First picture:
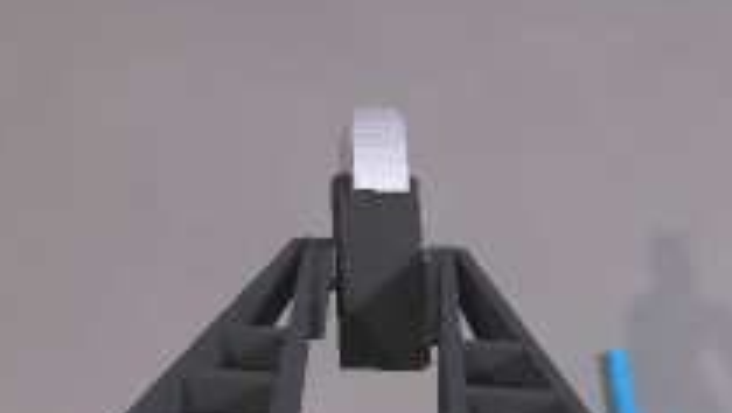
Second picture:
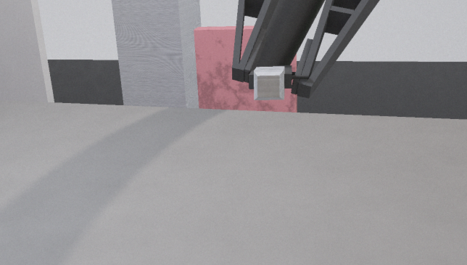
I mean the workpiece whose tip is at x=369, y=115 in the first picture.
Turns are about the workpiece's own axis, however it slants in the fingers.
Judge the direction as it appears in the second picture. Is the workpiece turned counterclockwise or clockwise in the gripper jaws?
counterclockwise
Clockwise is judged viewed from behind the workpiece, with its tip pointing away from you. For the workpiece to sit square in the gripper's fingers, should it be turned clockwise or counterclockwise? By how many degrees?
counterclockwise, 14°
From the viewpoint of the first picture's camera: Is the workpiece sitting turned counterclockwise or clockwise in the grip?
clockwise
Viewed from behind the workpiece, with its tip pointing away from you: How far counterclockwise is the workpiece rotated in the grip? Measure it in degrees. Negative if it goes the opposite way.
-14
